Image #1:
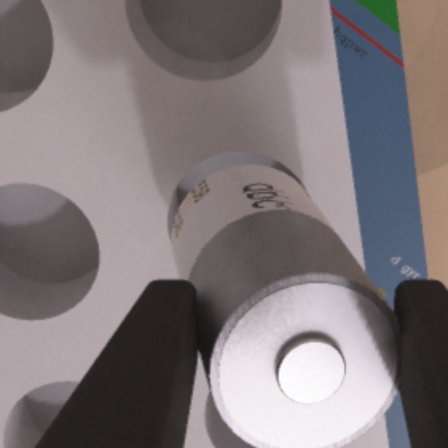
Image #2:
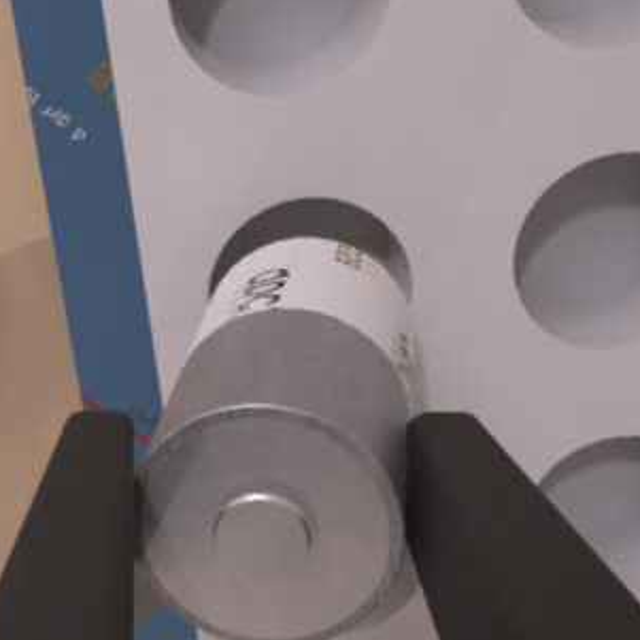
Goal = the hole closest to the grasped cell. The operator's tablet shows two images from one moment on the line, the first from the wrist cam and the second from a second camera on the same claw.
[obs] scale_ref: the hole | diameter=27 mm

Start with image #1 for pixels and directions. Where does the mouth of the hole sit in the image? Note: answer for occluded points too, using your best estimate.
(240, 222)
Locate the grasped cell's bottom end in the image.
(246, 236)
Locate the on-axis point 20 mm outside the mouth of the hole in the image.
(236, 262)
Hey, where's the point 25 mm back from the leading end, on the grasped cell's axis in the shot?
(273, 292)
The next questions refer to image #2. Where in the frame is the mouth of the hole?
(310, 296)
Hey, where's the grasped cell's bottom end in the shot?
(308, 336)
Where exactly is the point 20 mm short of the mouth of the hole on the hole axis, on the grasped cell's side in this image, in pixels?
(329, 355)
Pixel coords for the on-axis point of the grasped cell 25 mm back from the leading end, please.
(288, 420)
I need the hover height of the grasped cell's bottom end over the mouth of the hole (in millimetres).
11.0
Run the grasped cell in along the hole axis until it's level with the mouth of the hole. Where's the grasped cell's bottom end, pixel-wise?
(298, 305)
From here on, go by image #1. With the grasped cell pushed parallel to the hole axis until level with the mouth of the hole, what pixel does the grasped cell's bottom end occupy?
(248, 216)
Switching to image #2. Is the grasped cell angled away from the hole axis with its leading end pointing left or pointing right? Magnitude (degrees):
11° right
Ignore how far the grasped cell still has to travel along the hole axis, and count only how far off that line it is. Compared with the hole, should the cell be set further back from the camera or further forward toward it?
Further forward
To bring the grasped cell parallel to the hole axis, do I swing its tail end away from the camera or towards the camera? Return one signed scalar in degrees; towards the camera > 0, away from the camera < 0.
-4
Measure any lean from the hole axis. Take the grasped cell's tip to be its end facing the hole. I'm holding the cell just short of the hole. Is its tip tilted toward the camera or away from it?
Away from the camera.
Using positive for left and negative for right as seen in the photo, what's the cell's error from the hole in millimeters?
+1.7 mm
